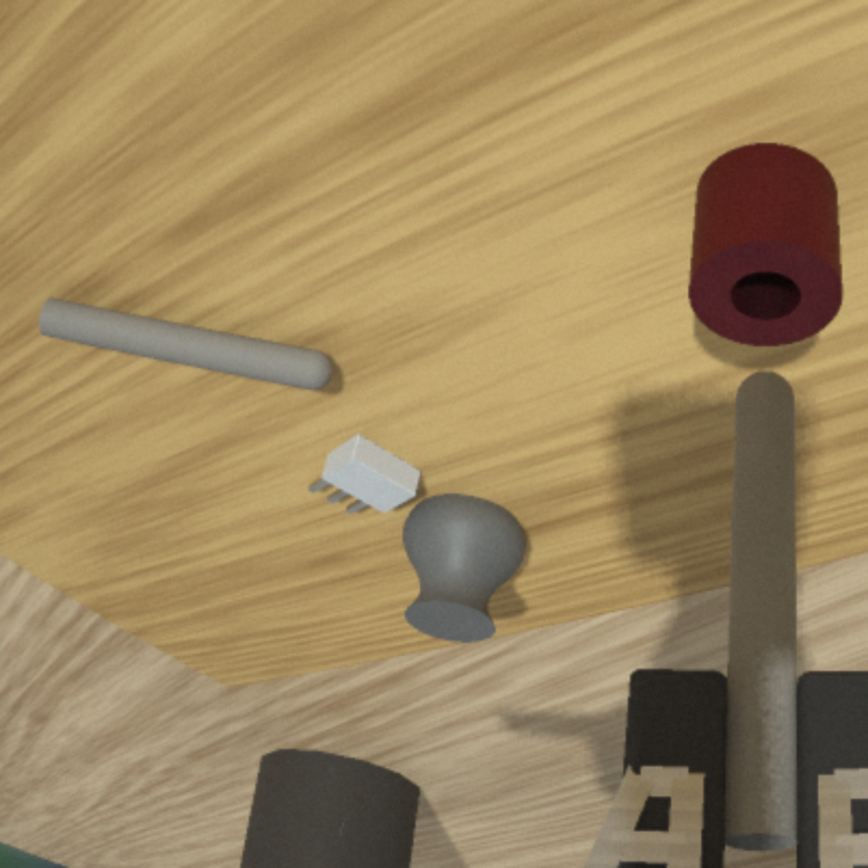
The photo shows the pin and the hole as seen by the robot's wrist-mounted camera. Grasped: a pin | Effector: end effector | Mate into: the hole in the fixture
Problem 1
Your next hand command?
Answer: It's lined up and straight, so guide it straight in.
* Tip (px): (765,377)
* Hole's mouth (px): (765,296)
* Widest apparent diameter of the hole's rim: 71 px
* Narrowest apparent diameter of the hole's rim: 48 px
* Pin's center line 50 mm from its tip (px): (761,759)
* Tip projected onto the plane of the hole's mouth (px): (766,296)
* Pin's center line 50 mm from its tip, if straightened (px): (761,758)
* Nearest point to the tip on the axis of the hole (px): (764,377)
